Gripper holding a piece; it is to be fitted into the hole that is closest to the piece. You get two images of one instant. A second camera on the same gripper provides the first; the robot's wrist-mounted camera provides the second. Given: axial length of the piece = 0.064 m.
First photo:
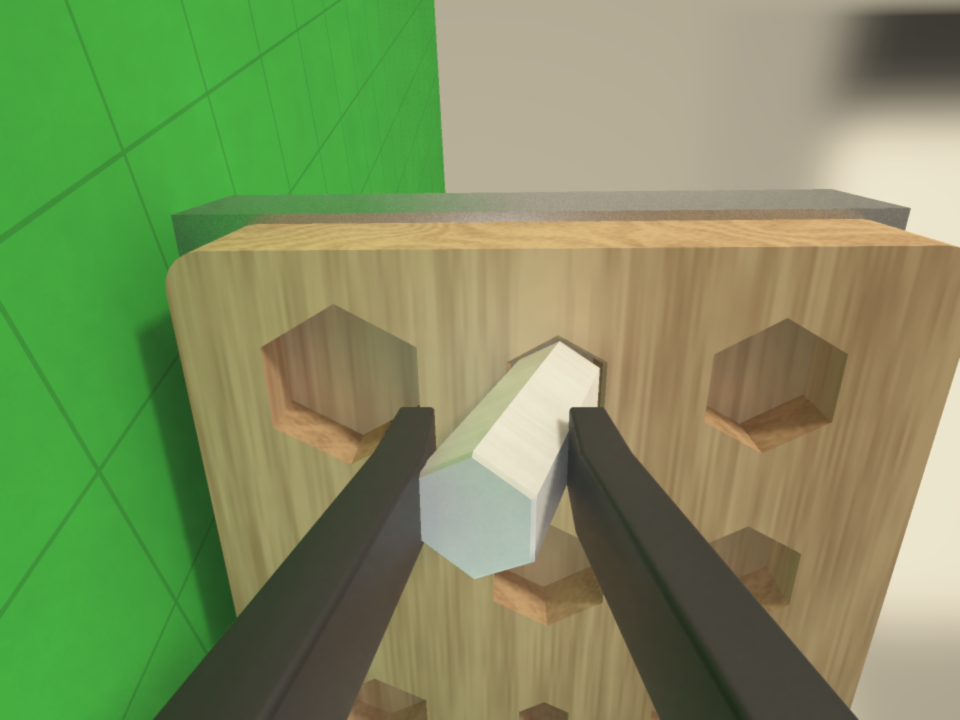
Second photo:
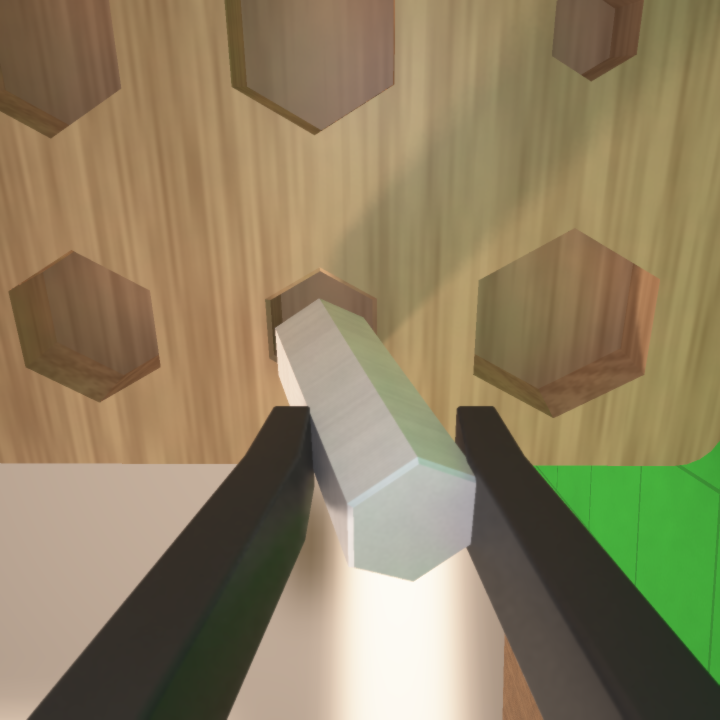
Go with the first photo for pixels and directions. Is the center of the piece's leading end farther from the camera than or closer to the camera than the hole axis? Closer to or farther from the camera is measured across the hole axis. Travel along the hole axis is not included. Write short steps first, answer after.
The first photo: tip at (558, 385), hole at (556, 388)
The second photo: tip at (320, 344), hole at (321, 329)
Let g be the gap along the axis, d the offset away from the first photo's camera, and s the offset to the right in the first photo
s ≈ 0.7 mm
In the first photo it looks -0.8 mm out along the axis: 0.43 g + 0.9 d = -0.8
In the second photo it looks 3.6 mm out along the axis: 0.35 g - 0.83 d + 0.43 s = 3.6
Solving: g = 3.4 mm, d = -2.5 mm
Answer: closer
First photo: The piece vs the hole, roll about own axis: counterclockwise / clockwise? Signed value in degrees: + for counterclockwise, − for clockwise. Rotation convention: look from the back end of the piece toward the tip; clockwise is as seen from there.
0
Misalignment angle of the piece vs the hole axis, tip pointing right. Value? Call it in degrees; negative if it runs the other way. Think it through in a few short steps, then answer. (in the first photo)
Tip at (558, 385)
50 mm back along its center line: (499, 477)
If it were straight, that would be at (583, 502)
The difference has a component of 77.4 px left
At about 5.62 px/mm, that's 77.4 / 5.62 = 13.8 mm
Its back end leans asin(13.8 / 50) = 16° that way, so its tip points right
Answer: +16
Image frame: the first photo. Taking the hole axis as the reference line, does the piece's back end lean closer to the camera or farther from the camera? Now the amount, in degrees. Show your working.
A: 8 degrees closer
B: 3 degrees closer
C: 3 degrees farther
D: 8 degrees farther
Tip at (558, 385)
50 mm back along its center line: (499, 477)
If it were straight, that would be at (583, 502)
The difference has a component of 31.8 px closer to the camera
At about 4.76 px/mm, that's 31.8 / 4.76 = 6.7 mm
Its back end leans asin(6.7 / 50) = 8° that way, so its tip points farther from the camera
Answer: A
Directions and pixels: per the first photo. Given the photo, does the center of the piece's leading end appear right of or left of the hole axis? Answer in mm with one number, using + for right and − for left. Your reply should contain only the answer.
+0.7
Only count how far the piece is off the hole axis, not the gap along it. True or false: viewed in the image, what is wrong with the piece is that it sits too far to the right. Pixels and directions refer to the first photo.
True
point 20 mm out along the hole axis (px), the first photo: (563, 425)
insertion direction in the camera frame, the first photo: [0.03, -0.39, 0.92]
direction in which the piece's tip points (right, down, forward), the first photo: [0.33, -0.30, 0.90]
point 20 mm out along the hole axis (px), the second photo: (313, 362)
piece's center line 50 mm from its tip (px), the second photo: (386, 470)
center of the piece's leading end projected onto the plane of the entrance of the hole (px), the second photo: (321, 339)
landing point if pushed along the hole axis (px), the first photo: (557, 379)
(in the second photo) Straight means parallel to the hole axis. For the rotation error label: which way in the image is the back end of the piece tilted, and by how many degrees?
Right, 18°
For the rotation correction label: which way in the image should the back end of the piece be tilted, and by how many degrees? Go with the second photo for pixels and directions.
Left, 18°
